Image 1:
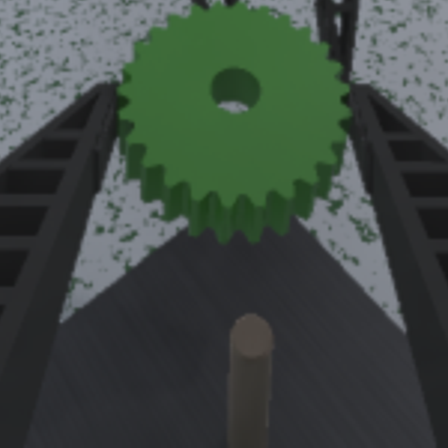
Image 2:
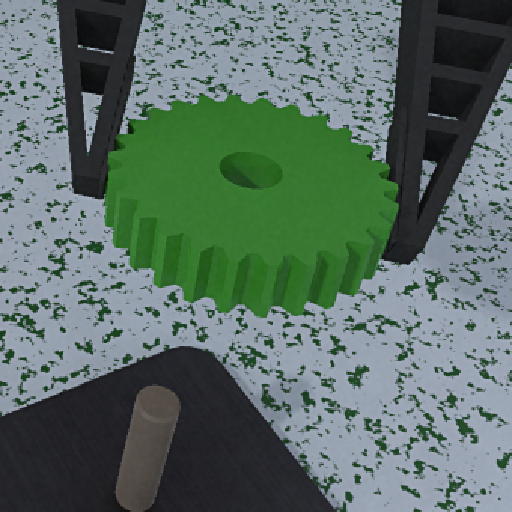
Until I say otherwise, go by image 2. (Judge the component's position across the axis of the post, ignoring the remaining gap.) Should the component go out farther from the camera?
Yes
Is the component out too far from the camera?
No
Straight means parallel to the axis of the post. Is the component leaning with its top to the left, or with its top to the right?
Top to the left
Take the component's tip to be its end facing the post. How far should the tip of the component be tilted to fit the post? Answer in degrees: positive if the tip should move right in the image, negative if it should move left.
-4°
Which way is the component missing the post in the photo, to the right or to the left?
It's missing it to the right.
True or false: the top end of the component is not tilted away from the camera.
False
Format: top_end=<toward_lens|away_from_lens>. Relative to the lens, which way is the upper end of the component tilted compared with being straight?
top_end=away_from_lens
